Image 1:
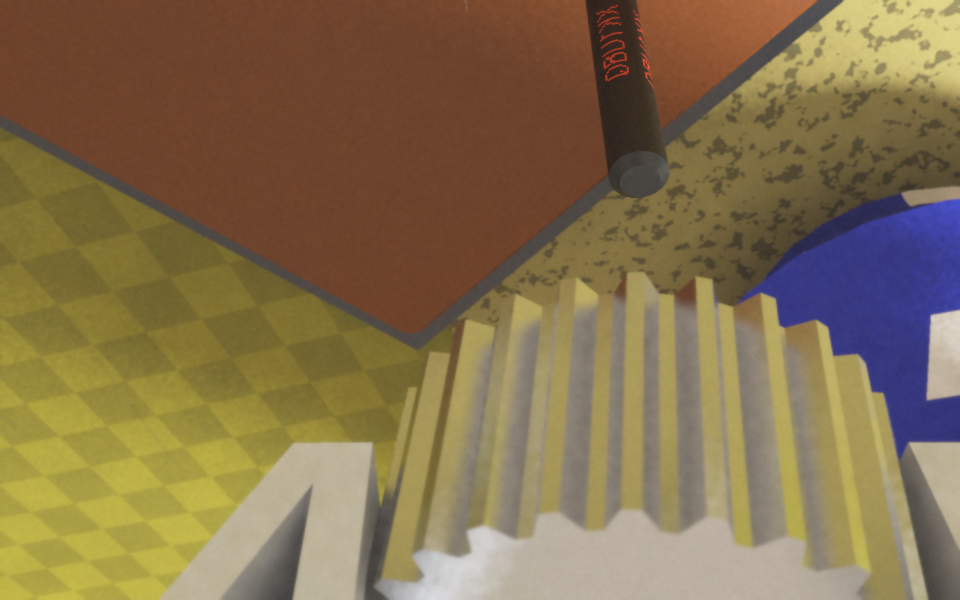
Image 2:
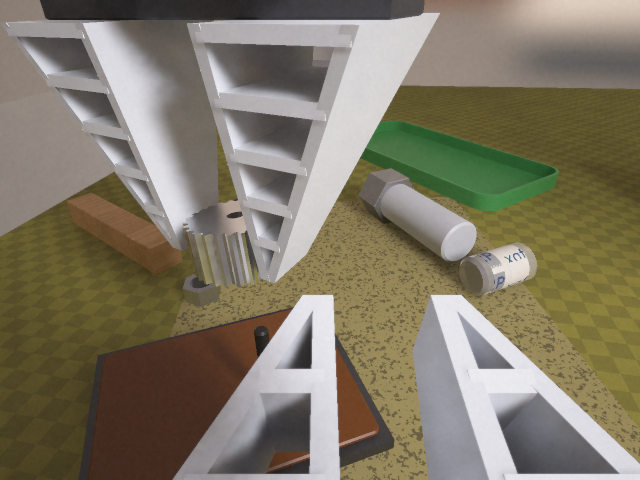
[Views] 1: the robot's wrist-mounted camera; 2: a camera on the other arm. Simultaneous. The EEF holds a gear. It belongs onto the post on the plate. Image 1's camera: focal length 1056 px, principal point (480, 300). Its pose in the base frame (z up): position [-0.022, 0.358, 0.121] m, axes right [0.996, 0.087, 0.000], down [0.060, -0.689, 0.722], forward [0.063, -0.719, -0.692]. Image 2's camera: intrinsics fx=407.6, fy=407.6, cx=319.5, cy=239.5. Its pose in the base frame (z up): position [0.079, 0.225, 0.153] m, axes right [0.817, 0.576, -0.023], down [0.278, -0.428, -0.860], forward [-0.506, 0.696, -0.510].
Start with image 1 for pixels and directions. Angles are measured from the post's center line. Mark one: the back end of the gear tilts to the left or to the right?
left
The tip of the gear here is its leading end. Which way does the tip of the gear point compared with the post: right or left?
Right
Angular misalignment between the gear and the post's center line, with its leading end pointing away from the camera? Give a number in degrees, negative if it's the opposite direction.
5
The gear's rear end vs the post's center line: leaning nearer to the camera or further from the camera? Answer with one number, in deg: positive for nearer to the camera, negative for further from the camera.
5
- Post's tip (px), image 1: (640, 181)
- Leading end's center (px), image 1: (638, 452)
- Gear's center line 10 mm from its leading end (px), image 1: (637, 582)
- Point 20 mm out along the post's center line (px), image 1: (669, 359)
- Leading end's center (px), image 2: (244, 261)
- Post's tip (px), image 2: (260, 329)
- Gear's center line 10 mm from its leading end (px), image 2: (239, 234)
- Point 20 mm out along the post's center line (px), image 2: (255, 284)
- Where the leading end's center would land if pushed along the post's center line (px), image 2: (253, 326)
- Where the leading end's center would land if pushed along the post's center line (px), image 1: (604, 182)
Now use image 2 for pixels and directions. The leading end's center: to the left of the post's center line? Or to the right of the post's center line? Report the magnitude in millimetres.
Left, 2.3 mm
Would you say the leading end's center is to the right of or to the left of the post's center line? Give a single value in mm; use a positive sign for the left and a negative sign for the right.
2.3
